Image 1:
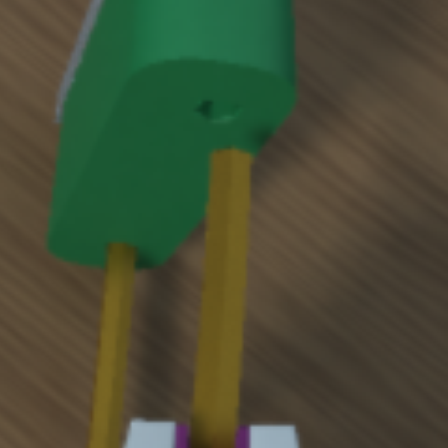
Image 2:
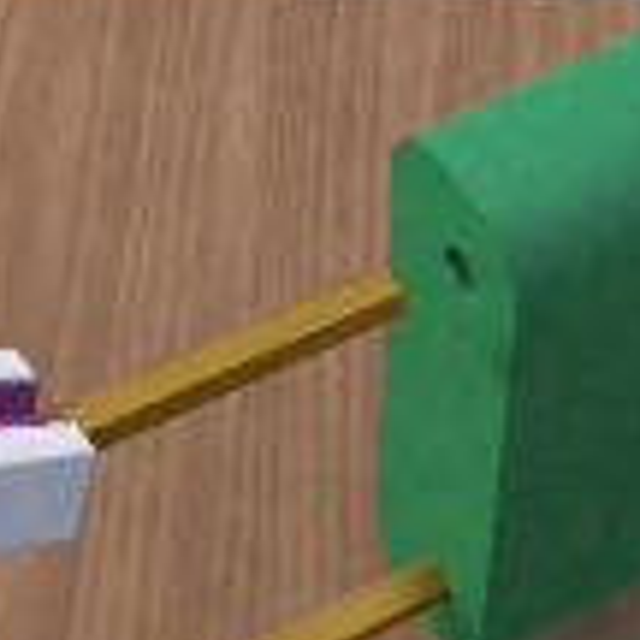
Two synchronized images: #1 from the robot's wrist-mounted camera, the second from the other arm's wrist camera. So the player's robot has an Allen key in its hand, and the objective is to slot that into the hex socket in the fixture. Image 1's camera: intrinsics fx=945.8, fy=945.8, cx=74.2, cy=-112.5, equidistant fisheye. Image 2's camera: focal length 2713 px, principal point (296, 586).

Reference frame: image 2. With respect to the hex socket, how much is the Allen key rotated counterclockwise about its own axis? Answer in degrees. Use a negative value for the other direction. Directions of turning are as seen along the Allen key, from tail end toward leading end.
14.8
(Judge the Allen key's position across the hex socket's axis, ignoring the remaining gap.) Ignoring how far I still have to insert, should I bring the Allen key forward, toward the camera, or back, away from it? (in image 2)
I should bring it back.
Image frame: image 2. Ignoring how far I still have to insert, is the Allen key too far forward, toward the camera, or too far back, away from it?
It's too far forward.
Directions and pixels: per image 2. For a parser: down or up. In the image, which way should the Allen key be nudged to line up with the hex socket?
down
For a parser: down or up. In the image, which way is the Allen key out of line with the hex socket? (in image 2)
up
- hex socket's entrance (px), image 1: (218, 111)
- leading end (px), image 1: (231, 155)
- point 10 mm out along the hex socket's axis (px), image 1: (216, 170)
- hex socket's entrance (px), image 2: (461, 273)
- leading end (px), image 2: (392, 289)
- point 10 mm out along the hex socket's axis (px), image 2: (384, 309)
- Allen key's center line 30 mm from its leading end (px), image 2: (147, 398)
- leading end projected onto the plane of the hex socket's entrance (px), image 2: (466, 254)
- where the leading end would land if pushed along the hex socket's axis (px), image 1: (232, 98)
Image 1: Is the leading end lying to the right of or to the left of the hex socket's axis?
right
